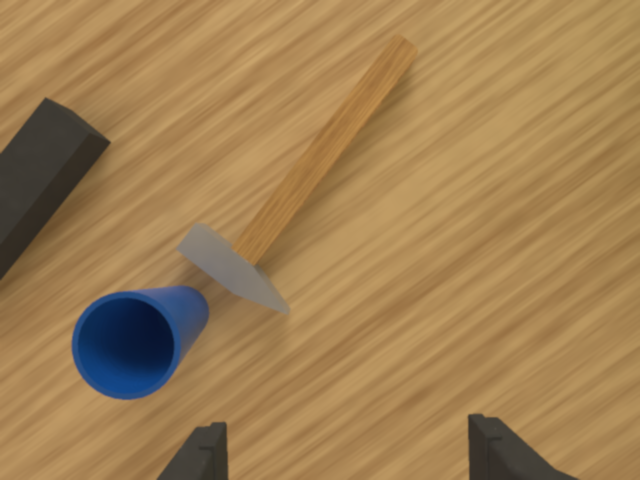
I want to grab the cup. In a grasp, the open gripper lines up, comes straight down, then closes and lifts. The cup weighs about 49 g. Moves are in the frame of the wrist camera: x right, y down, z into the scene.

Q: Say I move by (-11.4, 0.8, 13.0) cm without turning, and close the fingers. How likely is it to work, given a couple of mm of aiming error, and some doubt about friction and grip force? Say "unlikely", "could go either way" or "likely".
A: likely
